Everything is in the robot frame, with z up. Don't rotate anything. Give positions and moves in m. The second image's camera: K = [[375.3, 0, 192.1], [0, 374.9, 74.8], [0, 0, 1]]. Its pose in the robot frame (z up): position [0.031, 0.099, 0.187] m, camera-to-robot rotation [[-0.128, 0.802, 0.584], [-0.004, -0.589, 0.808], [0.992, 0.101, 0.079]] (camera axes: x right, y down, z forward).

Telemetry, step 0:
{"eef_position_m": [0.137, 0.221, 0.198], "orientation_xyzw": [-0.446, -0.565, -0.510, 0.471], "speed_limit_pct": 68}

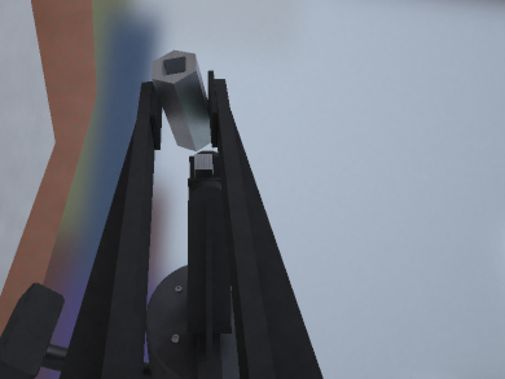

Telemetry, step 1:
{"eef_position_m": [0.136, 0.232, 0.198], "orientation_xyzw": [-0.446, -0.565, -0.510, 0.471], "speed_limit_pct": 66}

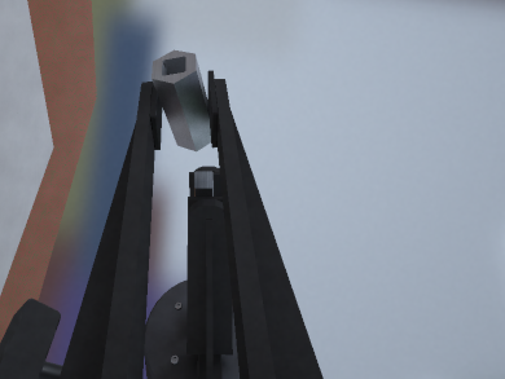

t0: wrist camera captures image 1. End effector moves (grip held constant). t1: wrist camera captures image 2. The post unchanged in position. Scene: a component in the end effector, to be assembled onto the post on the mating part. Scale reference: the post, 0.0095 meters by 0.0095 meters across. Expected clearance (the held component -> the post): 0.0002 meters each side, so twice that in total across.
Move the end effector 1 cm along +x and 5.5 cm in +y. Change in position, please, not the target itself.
[0.010, 0.055, 0.000]
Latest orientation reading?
[-0.446, -0.565, -0.510, 0.471]
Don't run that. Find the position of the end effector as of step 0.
[0.137, 0.221, 0.198]
